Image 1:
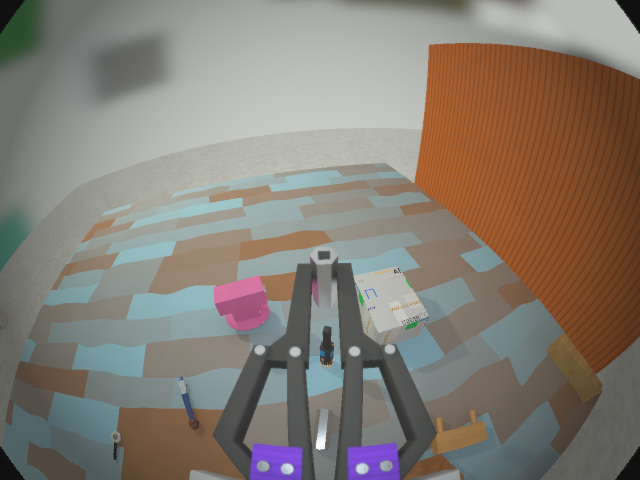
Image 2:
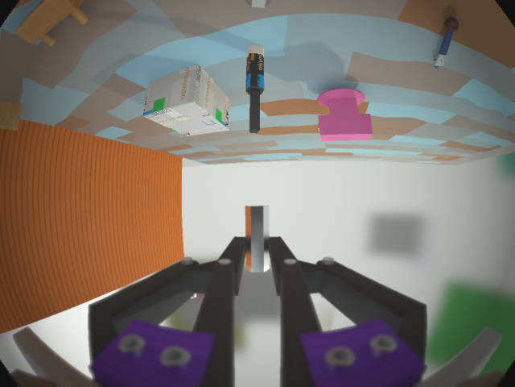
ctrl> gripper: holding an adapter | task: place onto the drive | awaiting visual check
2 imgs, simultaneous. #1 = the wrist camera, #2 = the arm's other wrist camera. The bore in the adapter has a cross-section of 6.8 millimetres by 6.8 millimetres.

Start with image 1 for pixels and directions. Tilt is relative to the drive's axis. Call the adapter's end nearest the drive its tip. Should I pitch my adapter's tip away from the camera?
No.
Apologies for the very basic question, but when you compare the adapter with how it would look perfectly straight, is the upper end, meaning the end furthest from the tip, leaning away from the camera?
No
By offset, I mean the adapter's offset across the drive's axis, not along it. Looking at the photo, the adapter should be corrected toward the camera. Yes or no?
No
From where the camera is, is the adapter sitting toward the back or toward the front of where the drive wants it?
front
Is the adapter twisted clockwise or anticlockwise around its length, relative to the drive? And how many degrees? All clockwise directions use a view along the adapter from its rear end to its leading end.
Anticlockwise, 15°
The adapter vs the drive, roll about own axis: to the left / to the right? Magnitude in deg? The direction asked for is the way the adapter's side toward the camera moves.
Right, 15°
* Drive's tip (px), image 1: (327, 328)
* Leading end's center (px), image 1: (324, 300)
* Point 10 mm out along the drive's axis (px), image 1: (327, 322)
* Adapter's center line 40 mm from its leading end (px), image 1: (324, 257)
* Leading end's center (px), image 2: (257, 205)
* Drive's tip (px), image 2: (254, 132)
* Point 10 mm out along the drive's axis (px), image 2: (254, 145)
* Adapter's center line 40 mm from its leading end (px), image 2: (257, 266)
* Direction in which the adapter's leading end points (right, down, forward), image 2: [-0.01, -1.00, 0.05]
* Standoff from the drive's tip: 5.06 cm
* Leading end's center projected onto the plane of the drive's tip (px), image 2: (257, 128)
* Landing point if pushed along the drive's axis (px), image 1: (325, 336)
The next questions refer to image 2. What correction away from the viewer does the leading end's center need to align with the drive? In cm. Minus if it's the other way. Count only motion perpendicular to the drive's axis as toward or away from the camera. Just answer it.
0.80
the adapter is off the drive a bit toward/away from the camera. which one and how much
toward, 8.0 mm
